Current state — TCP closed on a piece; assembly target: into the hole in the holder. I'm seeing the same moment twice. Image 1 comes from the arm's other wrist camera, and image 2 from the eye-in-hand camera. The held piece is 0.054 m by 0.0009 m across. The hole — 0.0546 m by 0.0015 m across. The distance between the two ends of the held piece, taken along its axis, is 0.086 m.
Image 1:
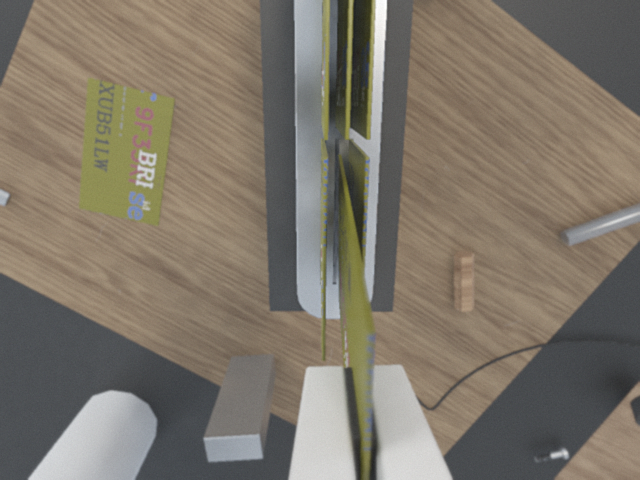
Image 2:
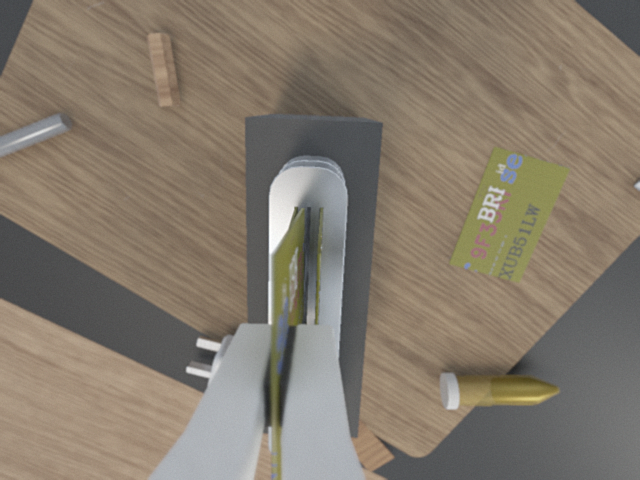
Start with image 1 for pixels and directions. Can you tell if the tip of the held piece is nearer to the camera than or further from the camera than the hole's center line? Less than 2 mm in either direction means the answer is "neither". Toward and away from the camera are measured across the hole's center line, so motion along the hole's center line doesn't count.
further

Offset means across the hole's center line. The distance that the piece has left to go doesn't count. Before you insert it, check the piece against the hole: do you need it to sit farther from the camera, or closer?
Closer

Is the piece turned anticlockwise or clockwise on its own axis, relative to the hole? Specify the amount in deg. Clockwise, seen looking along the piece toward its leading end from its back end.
2 degrees anticlockwise

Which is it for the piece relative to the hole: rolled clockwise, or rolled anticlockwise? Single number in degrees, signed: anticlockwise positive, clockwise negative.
+2

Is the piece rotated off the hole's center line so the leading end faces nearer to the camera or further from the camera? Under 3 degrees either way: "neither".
nearer

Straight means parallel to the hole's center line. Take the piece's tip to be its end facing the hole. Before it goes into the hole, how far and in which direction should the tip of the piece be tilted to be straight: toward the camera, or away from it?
8° away from the camera
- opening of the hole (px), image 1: (335, 215)
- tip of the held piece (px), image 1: (339, 234)
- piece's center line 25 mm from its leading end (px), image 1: (344, 272)
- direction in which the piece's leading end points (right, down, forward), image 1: [0.00, -0.44, 0.90]
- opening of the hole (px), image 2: (306, 274)
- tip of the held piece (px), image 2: (302, 283)
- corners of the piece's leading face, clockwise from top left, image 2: (301, 211), (304, 211), (303, 351), (301, 350)
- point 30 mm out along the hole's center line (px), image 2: (302, 309)
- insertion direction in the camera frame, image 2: [0.02, -0.30, 0.96]
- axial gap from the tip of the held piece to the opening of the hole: 14.7 mm
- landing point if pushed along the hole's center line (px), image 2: (304, 268)
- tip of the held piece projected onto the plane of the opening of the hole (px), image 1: (337, 222)
